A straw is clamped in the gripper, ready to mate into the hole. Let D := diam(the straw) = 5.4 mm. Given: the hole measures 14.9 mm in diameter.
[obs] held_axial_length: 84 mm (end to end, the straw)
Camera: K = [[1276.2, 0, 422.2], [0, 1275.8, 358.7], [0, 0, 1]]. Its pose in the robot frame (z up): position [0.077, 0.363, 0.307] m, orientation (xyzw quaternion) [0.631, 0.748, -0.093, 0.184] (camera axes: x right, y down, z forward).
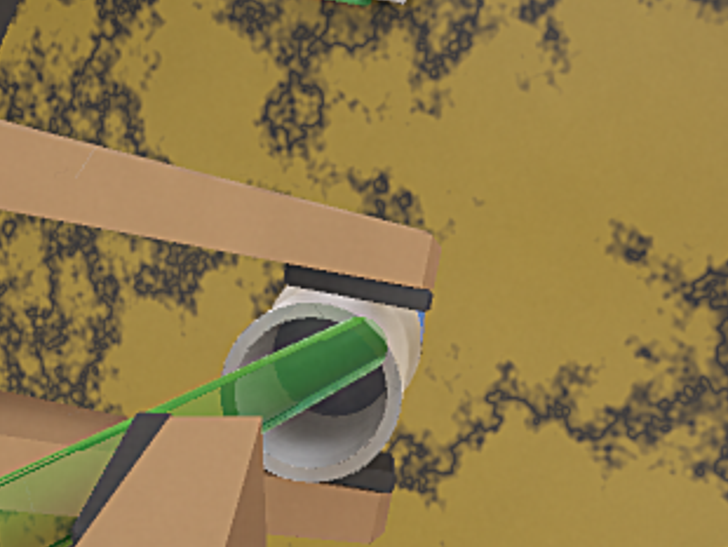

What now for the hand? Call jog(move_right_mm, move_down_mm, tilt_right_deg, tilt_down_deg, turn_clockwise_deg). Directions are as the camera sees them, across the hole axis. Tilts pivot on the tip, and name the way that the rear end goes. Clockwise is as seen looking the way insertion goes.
jog(-5.0, 4.9, 19, -5, 0)
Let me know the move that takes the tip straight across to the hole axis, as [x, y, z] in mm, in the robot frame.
[5.6, -3.9, 1.8]
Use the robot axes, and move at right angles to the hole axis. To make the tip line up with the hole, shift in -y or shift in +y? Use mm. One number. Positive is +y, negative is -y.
-3.9
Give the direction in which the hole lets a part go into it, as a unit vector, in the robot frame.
[0.03, -0.38, -0.92]
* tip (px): (361, 344)
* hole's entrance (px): (310, 393)
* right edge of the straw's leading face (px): (387, 346)
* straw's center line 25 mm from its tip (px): (241, 406)
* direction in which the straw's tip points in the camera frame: [0.33, -0.20, 0.92]
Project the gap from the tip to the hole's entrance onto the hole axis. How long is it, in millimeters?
Can't tell exactly when looking along the axis: probably 0 to 4 mm. A look from the side would settle it.
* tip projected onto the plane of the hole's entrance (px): (362, 343)
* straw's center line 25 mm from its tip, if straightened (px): (343, 381)
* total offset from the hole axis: 7.0 mm
